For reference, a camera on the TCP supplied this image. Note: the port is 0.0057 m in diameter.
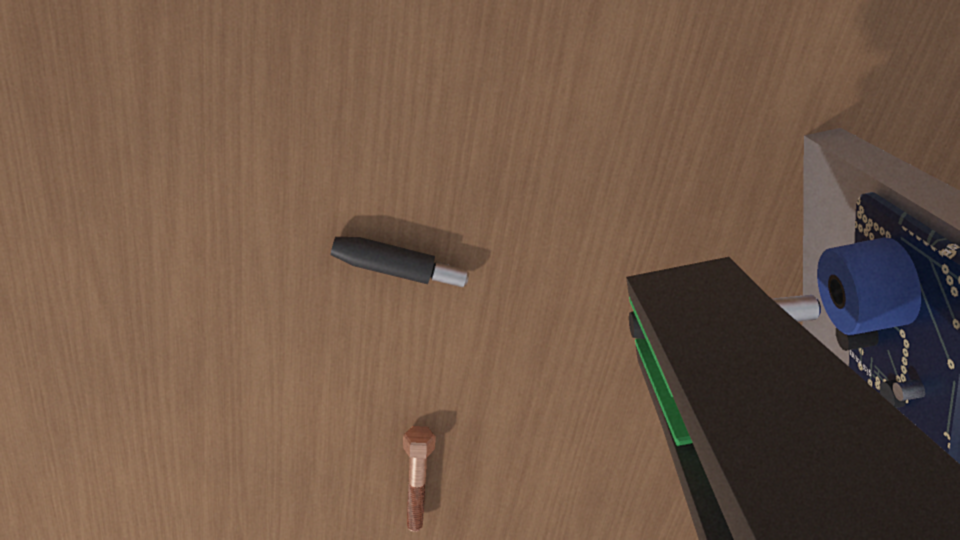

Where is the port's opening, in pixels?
(836, 291)
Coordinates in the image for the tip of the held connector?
(816, 306)
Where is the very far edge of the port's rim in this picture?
(831, 292)
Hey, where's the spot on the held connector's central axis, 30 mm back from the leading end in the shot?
(676, 320)
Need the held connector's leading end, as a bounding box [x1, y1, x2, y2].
[812, 298, 821, 315]
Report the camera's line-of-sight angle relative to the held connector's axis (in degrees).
66°
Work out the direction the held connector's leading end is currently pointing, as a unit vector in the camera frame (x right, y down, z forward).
[0.99, -0.10, -0.04]
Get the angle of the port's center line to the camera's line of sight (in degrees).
67°
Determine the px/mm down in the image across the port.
4.7
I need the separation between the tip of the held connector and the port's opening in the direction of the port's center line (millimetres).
5 mm
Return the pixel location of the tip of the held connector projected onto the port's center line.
(812, 296)
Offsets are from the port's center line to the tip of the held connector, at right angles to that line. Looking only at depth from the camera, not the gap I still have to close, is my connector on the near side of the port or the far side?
It's on the near side.
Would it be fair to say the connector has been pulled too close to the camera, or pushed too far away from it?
pulled
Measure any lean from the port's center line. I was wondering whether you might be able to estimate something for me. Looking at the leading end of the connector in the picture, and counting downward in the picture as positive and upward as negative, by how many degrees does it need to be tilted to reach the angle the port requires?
-5°
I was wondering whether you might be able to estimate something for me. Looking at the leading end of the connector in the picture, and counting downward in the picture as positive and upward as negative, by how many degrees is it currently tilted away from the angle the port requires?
+5°
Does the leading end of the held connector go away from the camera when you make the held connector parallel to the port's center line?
no
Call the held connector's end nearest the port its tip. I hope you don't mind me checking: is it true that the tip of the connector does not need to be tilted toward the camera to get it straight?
No
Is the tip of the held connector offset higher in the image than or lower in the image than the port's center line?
lower
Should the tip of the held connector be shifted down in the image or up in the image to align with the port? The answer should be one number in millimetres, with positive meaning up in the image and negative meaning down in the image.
2
